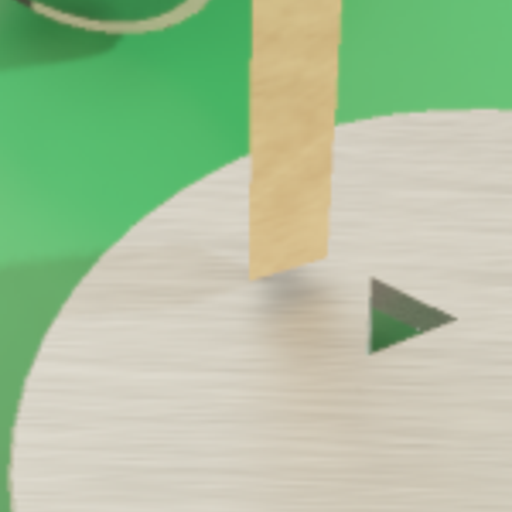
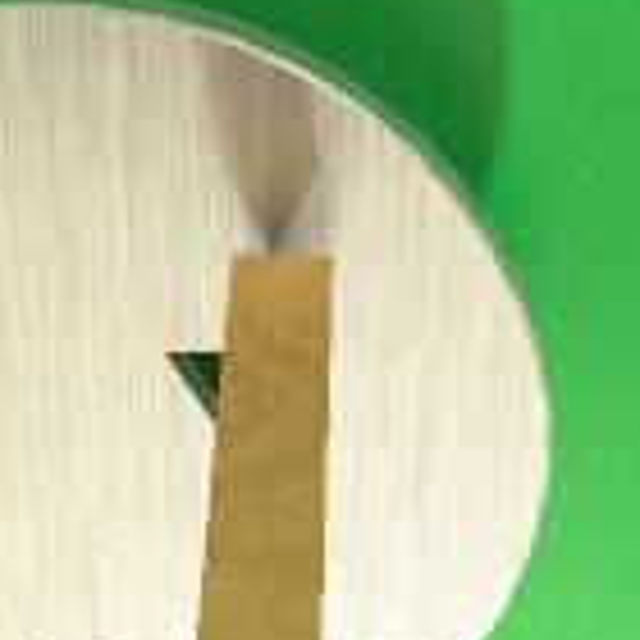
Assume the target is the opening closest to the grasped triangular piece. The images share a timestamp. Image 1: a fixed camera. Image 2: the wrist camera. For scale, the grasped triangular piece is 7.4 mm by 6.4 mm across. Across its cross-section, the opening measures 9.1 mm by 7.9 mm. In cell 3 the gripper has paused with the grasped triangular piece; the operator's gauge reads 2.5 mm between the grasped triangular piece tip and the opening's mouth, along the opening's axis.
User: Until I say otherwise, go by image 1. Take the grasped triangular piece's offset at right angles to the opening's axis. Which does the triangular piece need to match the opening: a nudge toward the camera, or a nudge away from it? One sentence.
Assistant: It needs a nudge toward the camera.
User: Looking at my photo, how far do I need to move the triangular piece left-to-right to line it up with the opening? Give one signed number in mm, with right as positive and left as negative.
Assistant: +9.9 mm
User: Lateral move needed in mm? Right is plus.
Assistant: 9.9 mm
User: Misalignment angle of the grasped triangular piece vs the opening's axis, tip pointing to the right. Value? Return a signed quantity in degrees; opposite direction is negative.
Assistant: -5
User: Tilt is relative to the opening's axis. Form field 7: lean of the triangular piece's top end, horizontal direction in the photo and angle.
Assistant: Right, 5°
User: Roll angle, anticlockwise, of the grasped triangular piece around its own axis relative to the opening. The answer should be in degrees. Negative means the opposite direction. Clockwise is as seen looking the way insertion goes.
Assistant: -1
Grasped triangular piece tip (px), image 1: (277, 251)
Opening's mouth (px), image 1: (398, 317)
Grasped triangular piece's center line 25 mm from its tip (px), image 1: (284, 29)
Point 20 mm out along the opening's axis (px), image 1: (390, 148)
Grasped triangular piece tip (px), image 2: (282, 279)
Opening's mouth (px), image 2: (223, 382)
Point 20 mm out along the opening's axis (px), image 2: (206, 533)
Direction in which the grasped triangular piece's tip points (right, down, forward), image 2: [0.05, -0.65, 0.76]
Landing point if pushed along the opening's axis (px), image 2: (283, 262)
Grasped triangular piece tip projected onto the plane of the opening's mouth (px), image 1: (280, 271)
